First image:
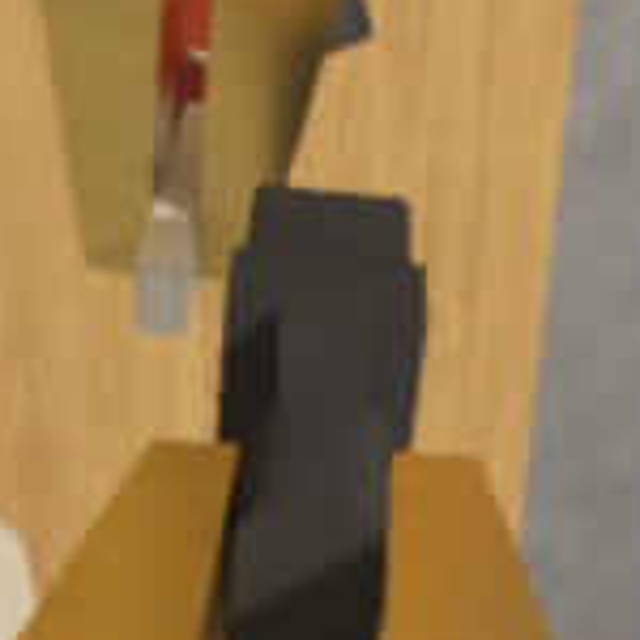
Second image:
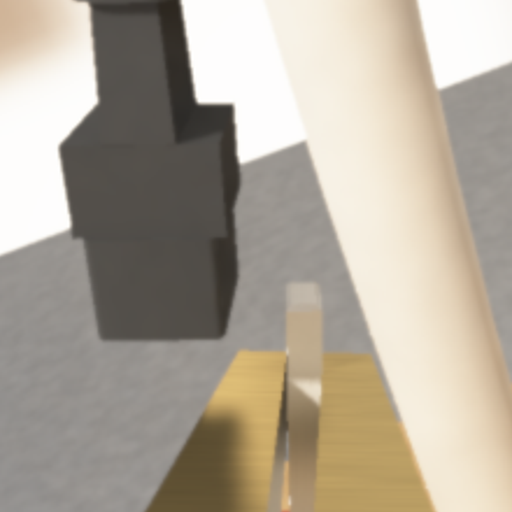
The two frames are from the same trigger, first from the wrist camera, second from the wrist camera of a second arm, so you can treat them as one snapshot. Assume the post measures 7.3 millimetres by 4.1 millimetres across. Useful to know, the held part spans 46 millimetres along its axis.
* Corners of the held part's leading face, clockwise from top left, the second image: (129, 275), (240, 273), (225, 341), (97, 343)

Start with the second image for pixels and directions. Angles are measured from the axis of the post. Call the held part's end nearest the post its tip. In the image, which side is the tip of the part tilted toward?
Right

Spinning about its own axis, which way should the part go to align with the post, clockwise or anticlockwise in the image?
It should go anticlockwise.

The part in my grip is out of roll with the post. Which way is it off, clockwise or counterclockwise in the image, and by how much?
Clockwise, by 3°.
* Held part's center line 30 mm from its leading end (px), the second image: (141, 28)
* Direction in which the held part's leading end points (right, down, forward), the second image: [0.01, 0.88, 0.48]

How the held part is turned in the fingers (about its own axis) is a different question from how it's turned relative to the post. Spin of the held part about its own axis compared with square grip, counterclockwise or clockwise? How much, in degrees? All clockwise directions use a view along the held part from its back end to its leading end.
Clockwise, 3°
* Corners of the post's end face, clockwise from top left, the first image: (141, 274), (174, 275), (176, 335), (144, 334)

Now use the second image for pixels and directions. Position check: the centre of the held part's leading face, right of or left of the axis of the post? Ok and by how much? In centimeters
Left, 1.48 cm
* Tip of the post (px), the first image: (159, 305)
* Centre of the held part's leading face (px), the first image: (325, 276)
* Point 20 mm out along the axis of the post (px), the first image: (123, 431)
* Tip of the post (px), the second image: (303, 293)
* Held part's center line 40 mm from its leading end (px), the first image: (309, 550)
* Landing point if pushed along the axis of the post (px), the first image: (325, 273)
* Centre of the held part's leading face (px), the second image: (173, 305)
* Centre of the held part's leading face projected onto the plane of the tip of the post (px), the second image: (174, 310)
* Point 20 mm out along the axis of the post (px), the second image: (302, 124)

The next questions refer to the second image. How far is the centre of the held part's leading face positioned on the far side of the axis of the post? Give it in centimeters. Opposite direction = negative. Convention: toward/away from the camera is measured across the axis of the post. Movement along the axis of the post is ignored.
-0.34
